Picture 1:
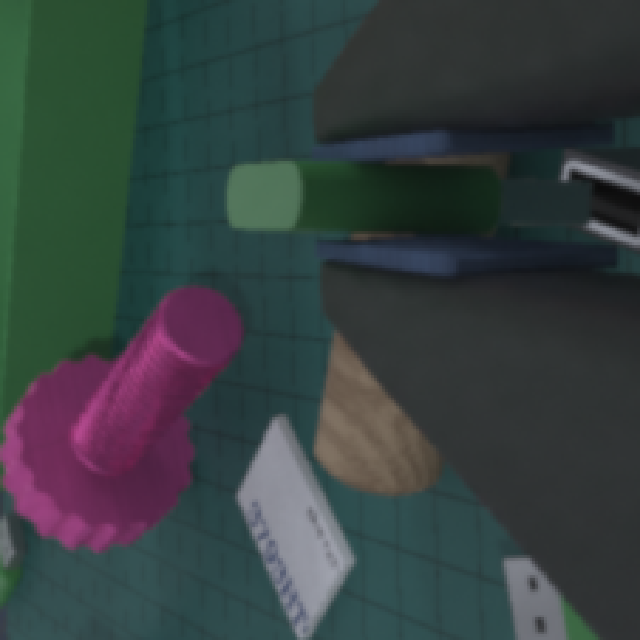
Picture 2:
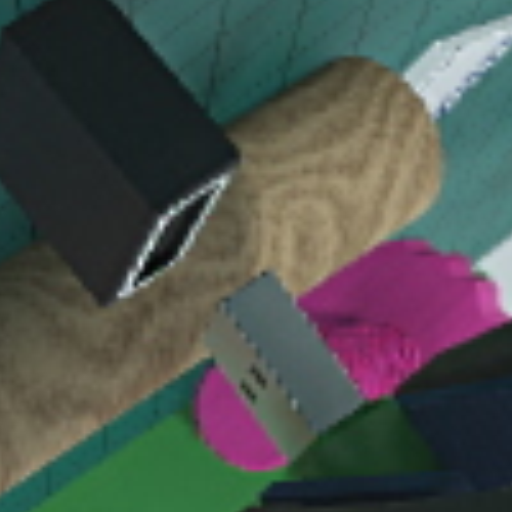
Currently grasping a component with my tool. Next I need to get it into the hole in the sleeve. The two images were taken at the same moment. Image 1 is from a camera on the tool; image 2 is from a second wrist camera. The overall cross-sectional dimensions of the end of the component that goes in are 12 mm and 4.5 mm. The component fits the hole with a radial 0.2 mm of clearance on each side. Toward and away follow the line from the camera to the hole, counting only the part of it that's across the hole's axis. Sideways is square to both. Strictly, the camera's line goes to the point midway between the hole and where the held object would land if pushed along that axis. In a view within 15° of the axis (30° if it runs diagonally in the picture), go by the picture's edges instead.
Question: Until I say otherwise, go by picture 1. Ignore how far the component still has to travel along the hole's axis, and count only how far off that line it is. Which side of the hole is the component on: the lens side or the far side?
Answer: the lens side
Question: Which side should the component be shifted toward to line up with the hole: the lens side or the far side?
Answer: the far side
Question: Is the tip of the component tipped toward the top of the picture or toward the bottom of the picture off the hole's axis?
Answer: down
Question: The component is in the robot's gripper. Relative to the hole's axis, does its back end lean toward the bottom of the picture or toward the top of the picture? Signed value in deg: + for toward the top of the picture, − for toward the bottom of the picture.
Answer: 3
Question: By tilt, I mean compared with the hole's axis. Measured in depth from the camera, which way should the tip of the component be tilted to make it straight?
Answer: Away from the camera
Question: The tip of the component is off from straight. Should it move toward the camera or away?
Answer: away
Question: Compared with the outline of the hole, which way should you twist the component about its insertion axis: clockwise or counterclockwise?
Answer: Twist it clockwise.
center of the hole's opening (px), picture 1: [604, 201]
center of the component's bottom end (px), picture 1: [556, 204]
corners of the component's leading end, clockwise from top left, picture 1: [523, 184], [593, 181], [591, 225], [521, 225]
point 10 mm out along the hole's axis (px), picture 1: [525, 204]
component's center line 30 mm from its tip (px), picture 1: [293, 196]
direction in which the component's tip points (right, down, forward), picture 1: [0.97, 0.01, 0.24]
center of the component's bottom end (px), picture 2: [233, 304]
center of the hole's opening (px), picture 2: [172, 238]
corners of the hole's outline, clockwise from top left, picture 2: [169, 215], [220, 180], [175, 259], [127, 291]
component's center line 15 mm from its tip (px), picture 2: [353, 470]
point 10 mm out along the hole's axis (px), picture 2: [257, 339]
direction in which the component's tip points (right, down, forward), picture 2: [-0.56, -0.82, 0.11]
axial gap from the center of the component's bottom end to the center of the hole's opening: 7 mm
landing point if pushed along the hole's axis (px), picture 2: [173, 232]
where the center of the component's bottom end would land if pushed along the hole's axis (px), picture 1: [611, 202]
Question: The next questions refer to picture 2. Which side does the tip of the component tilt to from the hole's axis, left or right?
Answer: right
